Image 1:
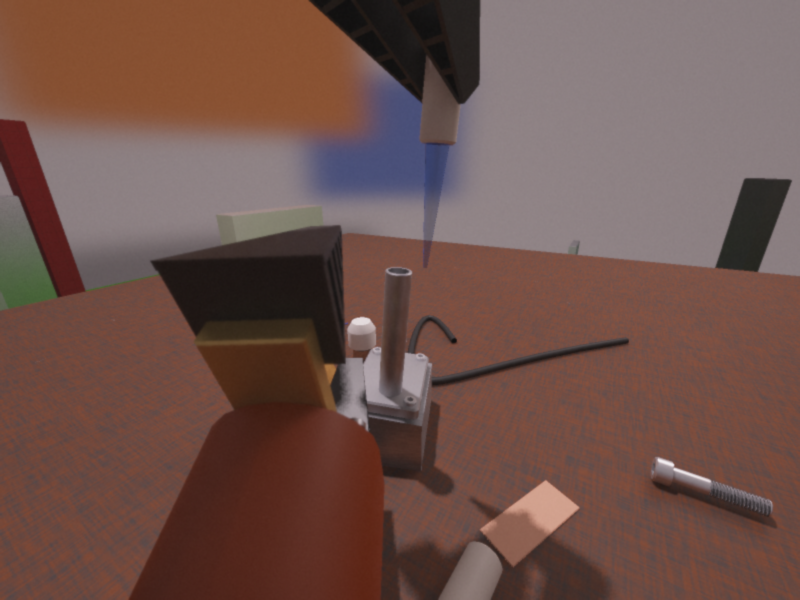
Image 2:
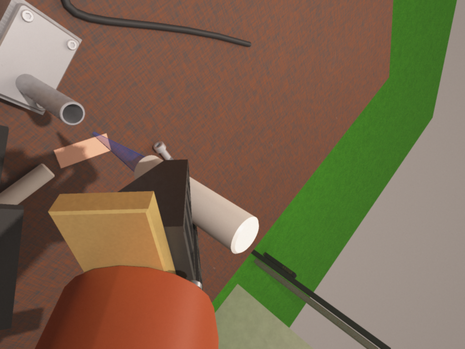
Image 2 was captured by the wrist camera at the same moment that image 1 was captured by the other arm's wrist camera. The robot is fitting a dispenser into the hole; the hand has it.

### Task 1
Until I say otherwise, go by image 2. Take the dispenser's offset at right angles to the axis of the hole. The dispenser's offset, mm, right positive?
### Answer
5.9 mm
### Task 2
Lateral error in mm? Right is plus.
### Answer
5.9 mm
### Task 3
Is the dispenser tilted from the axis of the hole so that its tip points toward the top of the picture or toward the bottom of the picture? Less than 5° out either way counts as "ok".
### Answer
ok
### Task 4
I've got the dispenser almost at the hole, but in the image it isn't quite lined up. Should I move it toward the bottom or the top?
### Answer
top
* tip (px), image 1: (425, 267)
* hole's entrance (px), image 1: (398, 270)
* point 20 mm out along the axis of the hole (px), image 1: (401, 229)
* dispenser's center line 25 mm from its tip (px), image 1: (430, 212)
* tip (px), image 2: (93, 133)
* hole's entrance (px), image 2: (73, 113)
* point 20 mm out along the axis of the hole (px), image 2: (90, 125)
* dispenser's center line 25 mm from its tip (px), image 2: (116, 148)
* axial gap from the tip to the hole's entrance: 4.5 mm
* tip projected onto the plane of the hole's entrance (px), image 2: (90, 130)
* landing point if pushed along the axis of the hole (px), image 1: (424, 276)
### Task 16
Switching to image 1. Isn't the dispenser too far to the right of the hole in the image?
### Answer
Yes
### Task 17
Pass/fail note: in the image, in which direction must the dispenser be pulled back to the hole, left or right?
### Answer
Left
